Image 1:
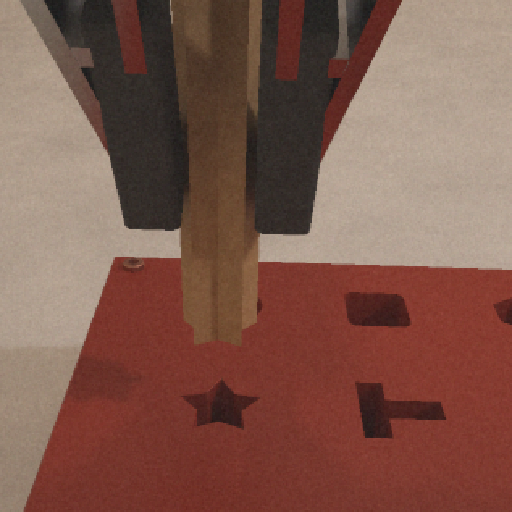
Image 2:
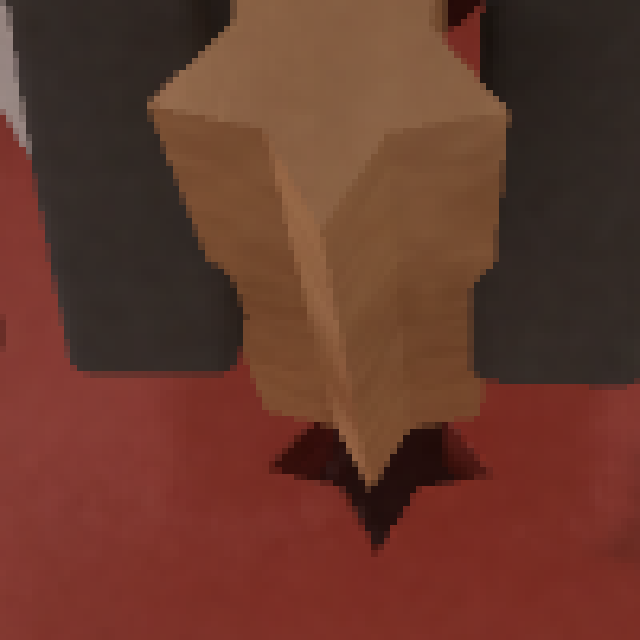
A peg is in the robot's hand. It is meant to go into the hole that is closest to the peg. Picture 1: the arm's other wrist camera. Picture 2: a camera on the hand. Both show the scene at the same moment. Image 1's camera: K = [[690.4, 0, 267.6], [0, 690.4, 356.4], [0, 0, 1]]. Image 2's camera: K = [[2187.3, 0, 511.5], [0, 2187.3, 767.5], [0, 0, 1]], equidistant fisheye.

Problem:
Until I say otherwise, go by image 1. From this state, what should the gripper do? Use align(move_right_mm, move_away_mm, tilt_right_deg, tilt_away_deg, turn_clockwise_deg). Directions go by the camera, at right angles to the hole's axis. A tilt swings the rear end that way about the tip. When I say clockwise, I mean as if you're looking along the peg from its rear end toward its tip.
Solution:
align(0.0, 0.0, 0, 0, 0)
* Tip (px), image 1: (219, 327)
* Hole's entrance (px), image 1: (219, 404)
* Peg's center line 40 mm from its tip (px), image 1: (219, 75)
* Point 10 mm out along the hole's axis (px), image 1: (219, 360)
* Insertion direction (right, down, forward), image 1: [-0.04, 0.80, 0.59]
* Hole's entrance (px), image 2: (381, 435)
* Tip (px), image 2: (374, 379)
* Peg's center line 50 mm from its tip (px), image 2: (332, 75)
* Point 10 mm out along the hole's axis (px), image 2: (377, 403)
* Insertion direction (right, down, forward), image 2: [-0.03, 0.04, 1.00]
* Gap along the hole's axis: 16.8 mm
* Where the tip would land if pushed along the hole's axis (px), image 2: (382, 435)
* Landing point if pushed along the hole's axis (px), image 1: (219, 404)
